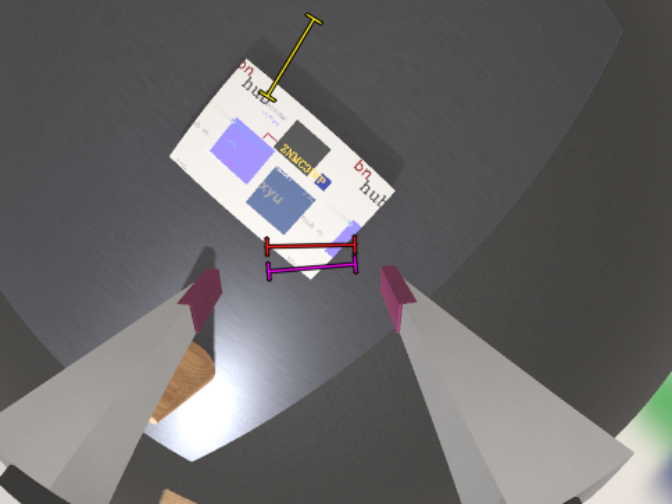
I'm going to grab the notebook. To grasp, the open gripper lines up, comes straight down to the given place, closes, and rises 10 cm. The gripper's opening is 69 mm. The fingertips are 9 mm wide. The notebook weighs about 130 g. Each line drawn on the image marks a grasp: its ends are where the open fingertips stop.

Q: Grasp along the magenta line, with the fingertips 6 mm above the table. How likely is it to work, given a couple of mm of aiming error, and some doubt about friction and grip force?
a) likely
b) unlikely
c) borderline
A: b
